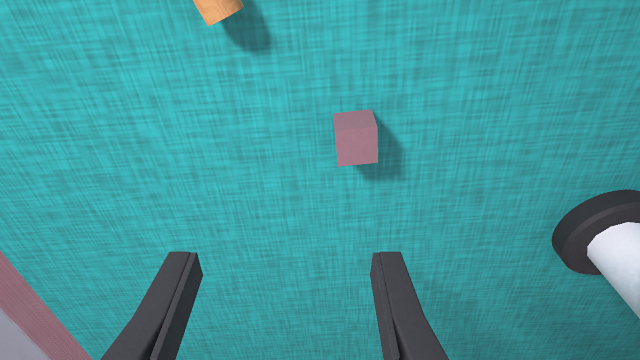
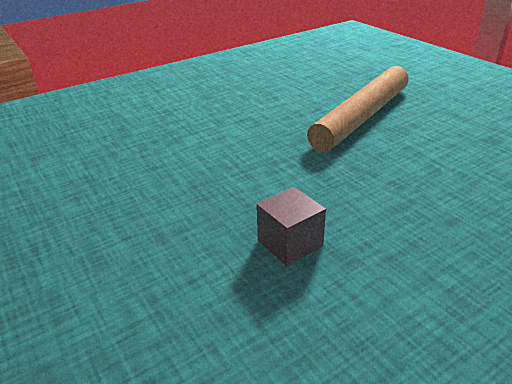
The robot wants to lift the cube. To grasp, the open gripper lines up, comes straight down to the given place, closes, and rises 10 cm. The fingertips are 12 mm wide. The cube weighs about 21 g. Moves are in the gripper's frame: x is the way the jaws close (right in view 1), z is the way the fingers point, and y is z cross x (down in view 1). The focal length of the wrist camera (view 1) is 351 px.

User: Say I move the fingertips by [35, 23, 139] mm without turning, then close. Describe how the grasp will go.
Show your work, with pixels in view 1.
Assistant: Open fingertips: [306, 137] and [390, 137]
Their height above the table: 15 mm
Way in: clear.
The fingers overlap it by 14 mm from their tips.
Width at the pads: 29 mm
Once gripped, the pads press on it about 5° from head-on.
Weight: about 21 g
Center of mass: [355, 137], 0 mm horizontally from the middle of where it's gripped
The pads can hold that.
Answer: It's held firmly, and lifts cleanly.

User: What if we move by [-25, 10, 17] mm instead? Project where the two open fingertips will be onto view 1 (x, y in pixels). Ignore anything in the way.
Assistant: [155, 249] and [303, 249]

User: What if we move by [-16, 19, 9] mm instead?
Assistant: [175, 279] and [324, 279]

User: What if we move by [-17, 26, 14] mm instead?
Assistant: [181, 279] and [322, 278]
